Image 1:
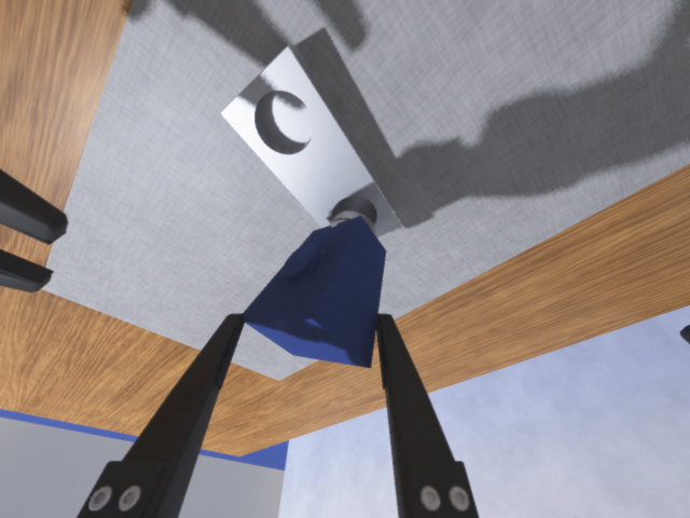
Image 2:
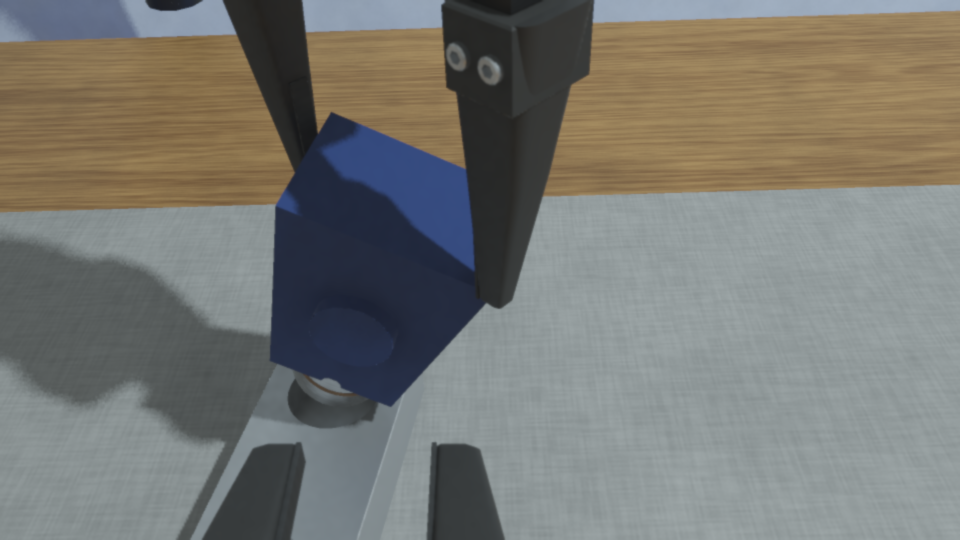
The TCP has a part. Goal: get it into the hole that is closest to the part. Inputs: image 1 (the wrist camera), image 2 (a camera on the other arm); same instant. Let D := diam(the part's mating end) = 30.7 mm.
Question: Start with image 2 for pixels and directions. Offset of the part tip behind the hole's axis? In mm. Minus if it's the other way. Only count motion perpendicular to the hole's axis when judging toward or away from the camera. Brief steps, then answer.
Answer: Image 2: tip at [336, 369], hole at [334, 391]
Image 1: tip at [354, 227], hole at [354, 217]
Let g be the gap along the axis, d the offset away from image 2's camera, and s the offset to the right in image 2
s ≈ 2.5 mm
In image 2 it looks 6.9 mm out along the axis: 0.67 g + 0.74 d - 0.01 s = 6.9
In image 1 it looks -0.1 mm across the axis (right is positive): 0.85 d - 0.53 s = -0.1
Solving: g = 8.7 mm, d = 1.4 mm
So: 1.4
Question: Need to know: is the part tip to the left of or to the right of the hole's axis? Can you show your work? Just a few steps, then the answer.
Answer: Tip at [336, 369], hole at [334, 391]
Gap along the axis ≈ 8.7 mm
Pushed straight in, it lands at [340, 386]
Its miss has a component of 7.6 px to the right
Scale that way ≈ 2.99 px/mm
Offset = 7.6 / 2.99 = 2.5 mm
So: right
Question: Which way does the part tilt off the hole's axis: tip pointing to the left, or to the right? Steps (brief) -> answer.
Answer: Tip at [336, 369]
50 mm back along its center line: [376, 274]
If it were straight, that would be at [311, 254]
The difference has a component of 58.3 px to the right
At about 3.47 px/mm, that's 58.3 / 3.47 = 16.8 mm
Its back end leans asin(16.8 / 50) = 20° that way, so its tip points to the left
So: left
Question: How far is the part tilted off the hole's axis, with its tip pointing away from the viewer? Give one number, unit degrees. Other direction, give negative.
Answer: 13
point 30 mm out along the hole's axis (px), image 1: [355, 243]
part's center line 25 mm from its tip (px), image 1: [341, 255]
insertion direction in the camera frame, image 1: [0.00, -0.65, 0.76]
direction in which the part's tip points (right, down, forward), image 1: [0.34, -0.75, 0.57]
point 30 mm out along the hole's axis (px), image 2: [319, 329]
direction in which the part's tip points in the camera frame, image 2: [-0.35, 0.63, 0.69]
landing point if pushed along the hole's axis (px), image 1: [354, 220]
